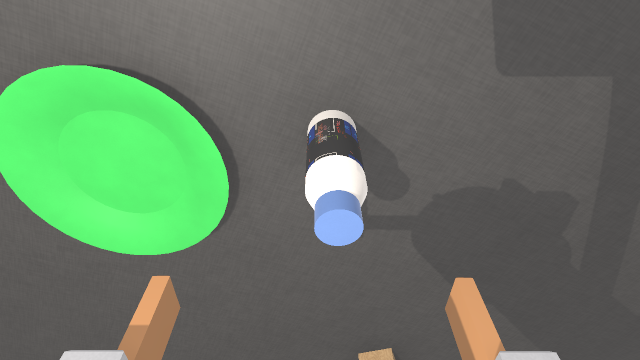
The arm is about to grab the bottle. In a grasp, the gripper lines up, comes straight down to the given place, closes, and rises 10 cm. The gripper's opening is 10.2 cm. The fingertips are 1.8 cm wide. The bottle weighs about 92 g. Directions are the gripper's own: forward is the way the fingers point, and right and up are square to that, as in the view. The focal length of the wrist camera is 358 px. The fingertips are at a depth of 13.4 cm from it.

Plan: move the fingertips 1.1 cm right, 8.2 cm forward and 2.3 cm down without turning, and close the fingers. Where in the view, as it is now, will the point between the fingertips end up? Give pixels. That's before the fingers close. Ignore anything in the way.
(332, 201)

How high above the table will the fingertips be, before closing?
9.9 cm

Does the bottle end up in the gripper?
Yes.
